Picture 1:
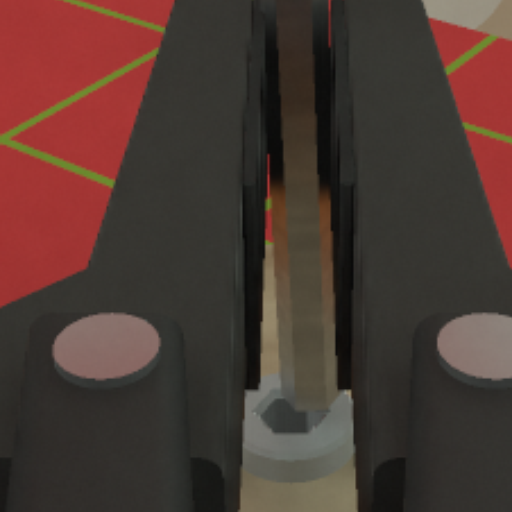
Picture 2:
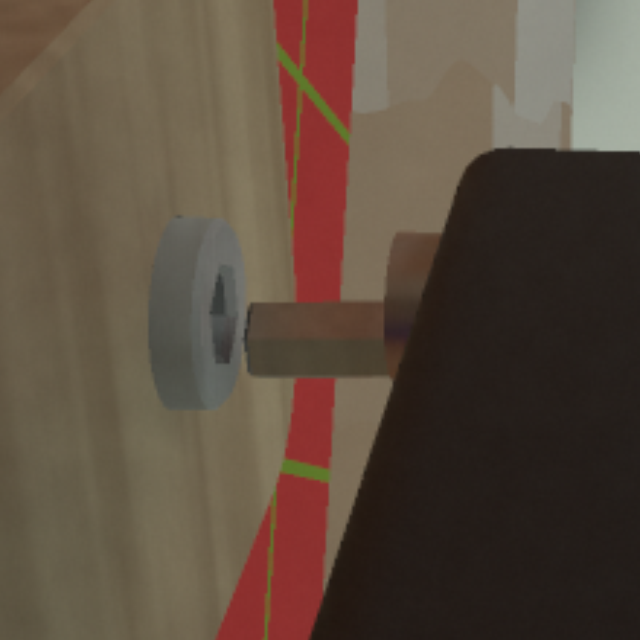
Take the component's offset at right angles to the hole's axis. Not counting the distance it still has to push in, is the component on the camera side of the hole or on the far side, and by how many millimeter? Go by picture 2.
On the far side, 1 mm.

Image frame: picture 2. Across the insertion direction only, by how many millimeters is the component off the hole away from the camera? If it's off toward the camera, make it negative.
+1 mm

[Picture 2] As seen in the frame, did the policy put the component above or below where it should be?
Below

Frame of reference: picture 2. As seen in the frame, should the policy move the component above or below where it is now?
Above

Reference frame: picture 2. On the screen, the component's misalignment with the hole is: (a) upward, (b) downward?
(b) downward

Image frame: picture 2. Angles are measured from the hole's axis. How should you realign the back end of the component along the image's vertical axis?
Tilt it down
